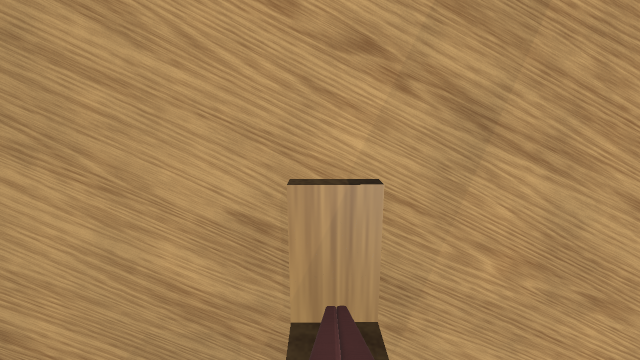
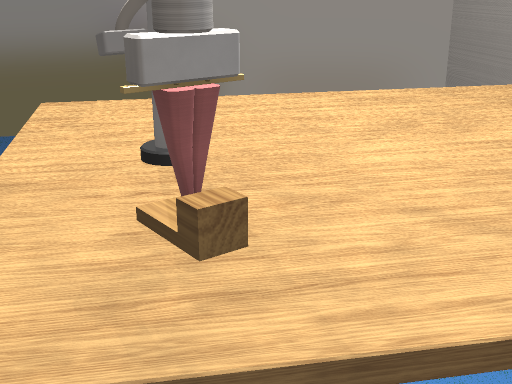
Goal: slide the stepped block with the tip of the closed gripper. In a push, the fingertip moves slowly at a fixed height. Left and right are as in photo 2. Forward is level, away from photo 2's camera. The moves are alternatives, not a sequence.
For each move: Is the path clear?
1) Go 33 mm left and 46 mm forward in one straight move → Yes.
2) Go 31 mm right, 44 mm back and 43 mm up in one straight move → No.
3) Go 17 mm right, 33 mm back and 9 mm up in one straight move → No.
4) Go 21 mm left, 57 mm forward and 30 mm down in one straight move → No.
